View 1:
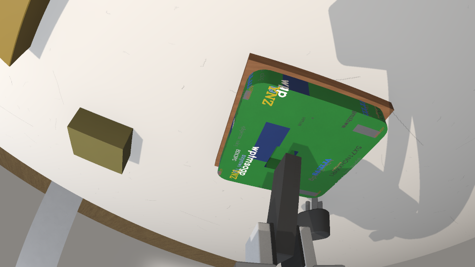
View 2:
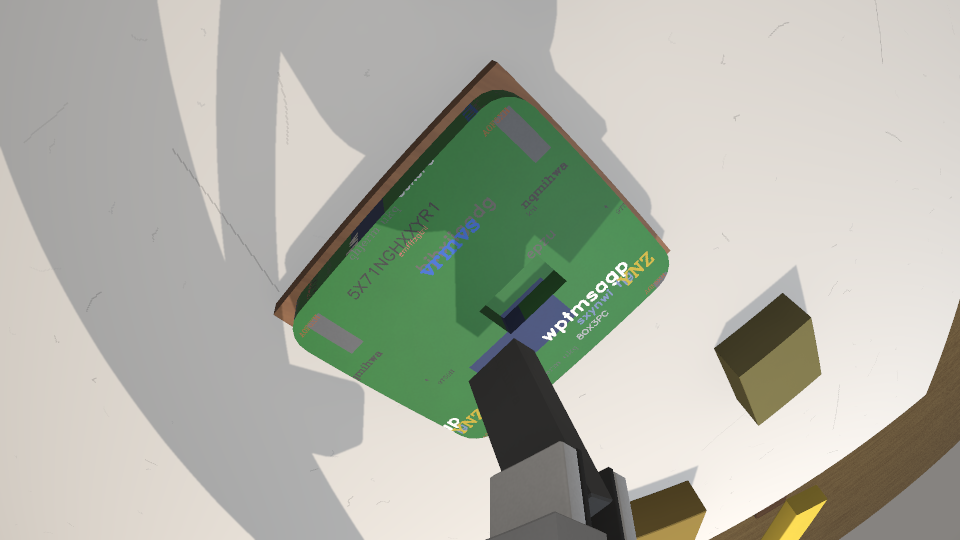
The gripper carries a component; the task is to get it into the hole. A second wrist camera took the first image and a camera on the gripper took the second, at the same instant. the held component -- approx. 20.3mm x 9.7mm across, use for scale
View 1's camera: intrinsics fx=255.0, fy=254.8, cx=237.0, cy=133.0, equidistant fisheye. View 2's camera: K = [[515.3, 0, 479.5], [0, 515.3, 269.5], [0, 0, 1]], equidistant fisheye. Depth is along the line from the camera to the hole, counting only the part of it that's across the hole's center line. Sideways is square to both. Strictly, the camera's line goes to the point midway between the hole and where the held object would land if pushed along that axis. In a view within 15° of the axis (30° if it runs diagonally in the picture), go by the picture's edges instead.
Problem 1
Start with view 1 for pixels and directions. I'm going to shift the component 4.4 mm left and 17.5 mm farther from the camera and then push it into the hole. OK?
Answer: No. Tilt the component's rear end 4° right, pivoting on its tip. Then make that move, and push it straight in.
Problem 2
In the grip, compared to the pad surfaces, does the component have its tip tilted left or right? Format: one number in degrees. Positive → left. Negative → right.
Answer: -8
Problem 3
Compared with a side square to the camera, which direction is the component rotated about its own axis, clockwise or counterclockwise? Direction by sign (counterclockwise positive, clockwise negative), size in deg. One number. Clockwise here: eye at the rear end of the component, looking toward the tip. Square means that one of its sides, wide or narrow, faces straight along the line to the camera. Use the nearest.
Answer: -18
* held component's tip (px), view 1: [287, 163]
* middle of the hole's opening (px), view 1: [280, 159]
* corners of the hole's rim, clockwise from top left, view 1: [276, 146], [298, 151], [283, 171], [263, 166]
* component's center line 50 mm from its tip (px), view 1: [278, 243]
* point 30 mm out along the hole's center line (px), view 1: [278, 198]
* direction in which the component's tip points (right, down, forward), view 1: [0.19, -0.73, 0.66]
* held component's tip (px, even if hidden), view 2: [500, 364]
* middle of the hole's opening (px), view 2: [523, 296]
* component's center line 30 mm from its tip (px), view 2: [532, 436]
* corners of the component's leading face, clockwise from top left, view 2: [470, 379], [513, 338], [531, 350], [489, 389]
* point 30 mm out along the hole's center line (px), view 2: [553, 352]
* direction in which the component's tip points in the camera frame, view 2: [-0.26, -0.52, 0.82]
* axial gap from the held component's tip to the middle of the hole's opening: 15.4 mm
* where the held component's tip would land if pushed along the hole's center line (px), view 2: [489, 336]
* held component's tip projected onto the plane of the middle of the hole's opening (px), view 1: [287, 143]
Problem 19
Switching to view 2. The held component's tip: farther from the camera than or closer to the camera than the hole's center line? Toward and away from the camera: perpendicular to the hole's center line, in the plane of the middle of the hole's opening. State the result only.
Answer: farther
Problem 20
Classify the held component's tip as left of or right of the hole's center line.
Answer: left
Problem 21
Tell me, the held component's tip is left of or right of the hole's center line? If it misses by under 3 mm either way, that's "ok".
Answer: left
